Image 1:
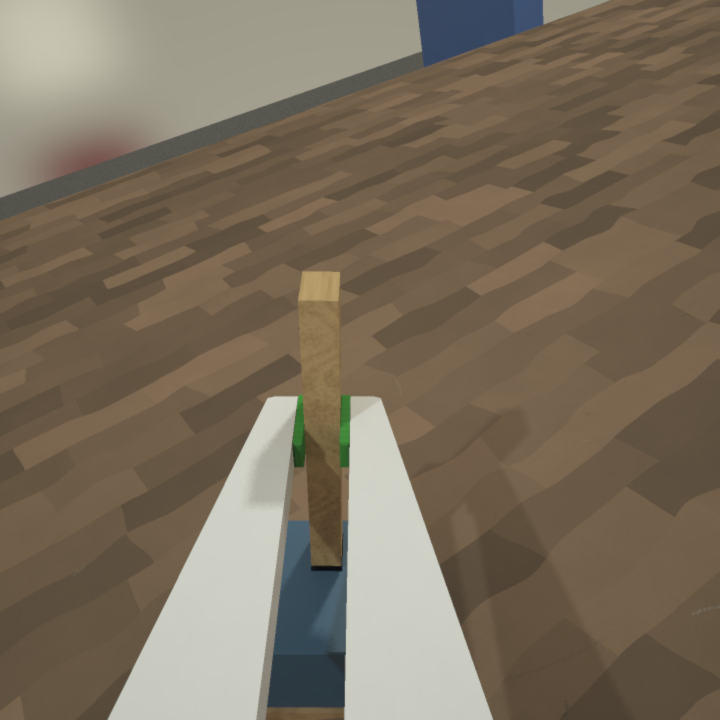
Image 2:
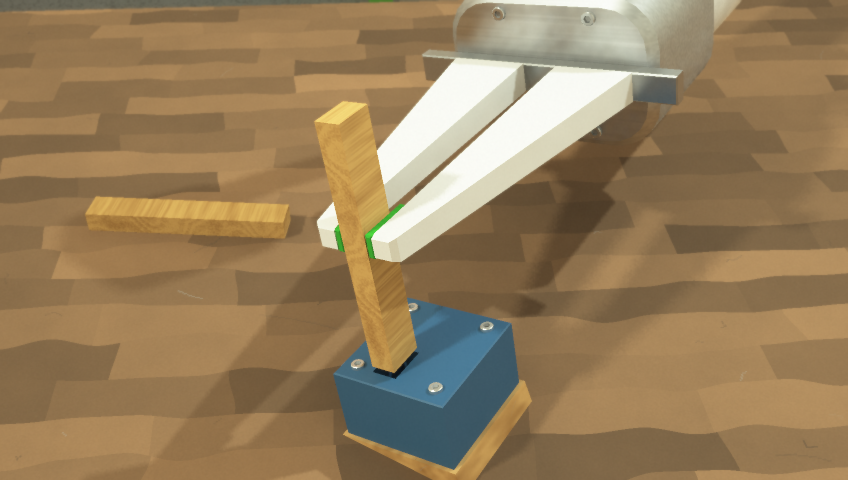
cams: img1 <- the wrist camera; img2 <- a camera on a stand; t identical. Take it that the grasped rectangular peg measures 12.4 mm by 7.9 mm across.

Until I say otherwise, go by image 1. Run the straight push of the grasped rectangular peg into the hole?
Yes. It's lined up and straight, so guide it straight in.

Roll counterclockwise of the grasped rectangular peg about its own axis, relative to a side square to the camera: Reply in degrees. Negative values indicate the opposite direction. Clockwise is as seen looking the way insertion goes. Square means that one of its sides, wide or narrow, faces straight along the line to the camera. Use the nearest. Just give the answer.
-4
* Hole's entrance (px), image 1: [327, 551]
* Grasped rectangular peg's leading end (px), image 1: [327, 546]
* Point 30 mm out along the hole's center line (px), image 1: [324, 471]
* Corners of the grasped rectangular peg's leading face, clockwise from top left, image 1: [314, 529], [342, 529], [341, 565], [311, 565]
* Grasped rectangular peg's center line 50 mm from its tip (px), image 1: [323, 400]
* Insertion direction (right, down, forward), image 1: [0.00, 0.82, 0.57]
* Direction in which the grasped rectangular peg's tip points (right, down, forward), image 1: [-0.01, 0.82, 0.57]
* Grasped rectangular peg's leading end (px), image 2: [394, 357]
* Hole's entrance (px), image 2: [395, 362]
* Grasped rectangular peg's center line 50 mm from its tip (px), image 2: [362, 212]
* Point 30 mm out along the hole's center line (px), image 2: [378, 279]
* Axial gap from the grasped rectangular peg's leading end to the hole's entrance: 2.0 mm
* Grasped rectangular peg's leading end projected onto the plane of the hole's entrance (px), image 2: [396, 362]
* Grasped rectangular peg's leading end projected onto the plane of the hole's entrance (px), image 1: [327, 551]

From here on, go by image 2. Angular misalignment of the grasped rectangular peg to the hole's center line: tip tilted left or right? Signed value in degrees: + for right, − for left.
0
